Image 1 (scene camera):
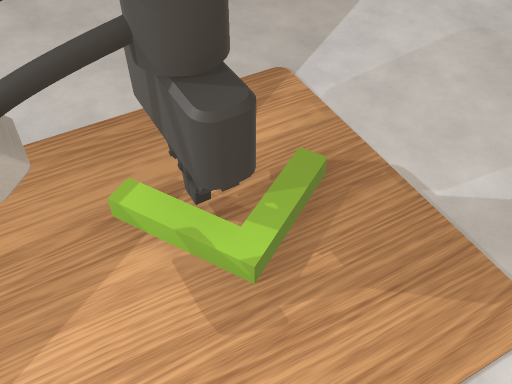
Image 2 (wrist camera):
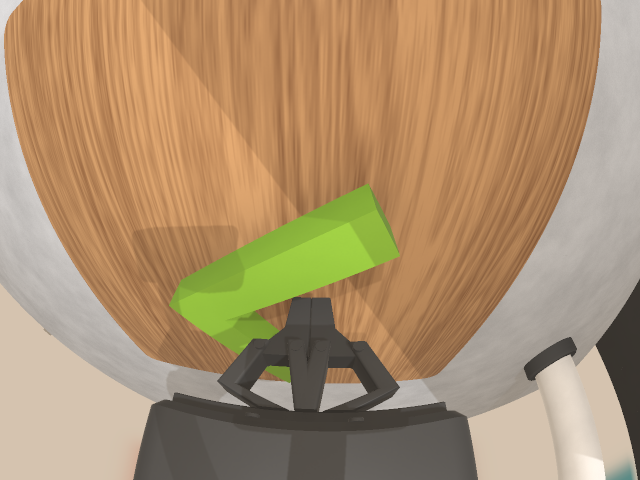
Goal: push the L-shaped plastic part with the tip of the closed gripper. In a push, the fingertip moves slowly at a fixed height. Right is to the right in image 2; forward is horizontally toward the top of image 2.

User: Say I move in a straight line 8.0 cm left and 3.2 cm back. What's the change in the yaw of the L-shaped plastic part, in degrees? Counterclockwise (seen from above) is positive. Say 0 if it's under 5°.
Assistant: 0

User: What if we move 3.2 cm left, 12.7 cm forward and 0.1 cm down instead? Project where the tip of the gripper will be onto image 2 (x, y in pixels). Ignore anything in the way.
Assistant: [198, 7]

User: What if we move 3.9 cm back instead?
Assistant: [313, 342]
